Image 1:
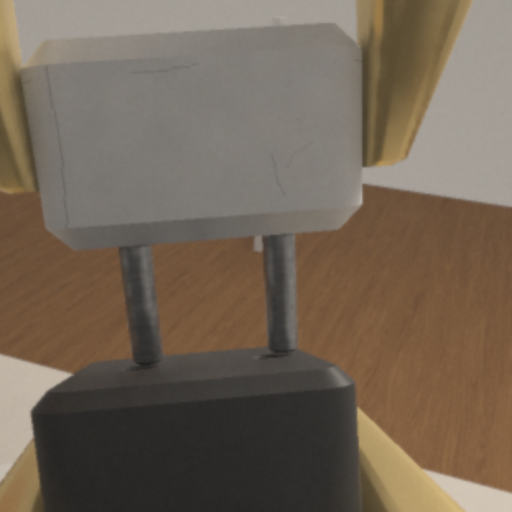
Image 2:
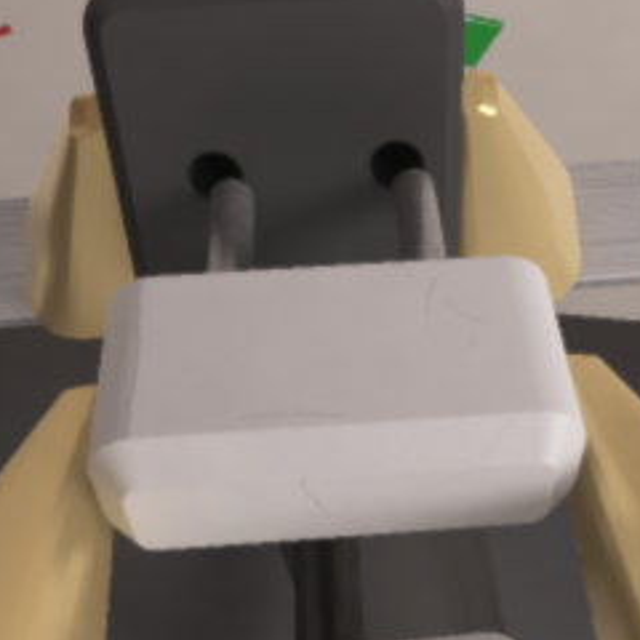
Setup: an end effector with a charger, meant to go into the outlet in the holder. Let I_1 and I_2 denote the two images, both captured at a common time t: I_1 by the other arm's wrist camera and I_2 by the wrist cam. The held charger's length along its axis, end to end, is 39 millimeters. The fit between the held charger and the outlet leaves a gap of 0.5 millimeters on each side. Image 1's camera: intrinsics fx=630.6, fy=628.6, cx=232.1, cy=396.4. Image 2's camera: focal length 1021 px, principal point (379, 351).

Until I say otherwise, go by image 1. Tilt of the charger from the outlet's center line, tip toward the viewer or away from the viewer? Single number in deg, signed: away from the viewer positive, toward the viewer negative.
11.0
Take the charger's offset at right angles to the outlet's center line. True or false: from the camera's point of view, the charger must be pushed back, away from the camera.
True
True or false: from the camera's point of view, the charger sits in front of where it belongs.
True
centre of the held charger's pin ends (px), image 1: (216, 355)
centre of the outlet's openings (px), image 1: (204, 361)
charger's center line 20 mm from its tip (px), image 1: (204, 208)
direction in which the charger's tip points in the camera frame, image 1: [0.07, 0.94, 0.34]
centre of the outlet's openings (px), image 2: (305, 172)
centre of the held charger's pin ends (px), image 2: (322, 187)
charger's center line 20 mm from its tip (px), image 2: (331, 328)
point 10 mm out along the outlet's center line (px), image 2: (307, 221)
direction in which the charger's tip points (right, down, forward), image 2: [-0.08, -0.75, 0.65]
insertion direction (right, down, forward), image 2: [-0.08, -0.62, 0.78]
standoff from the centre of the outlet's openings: 0.0008 m
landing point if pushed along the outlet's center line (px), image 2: (322, 184)
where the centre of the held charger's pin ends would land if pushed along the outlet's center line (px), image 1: (216, 361)
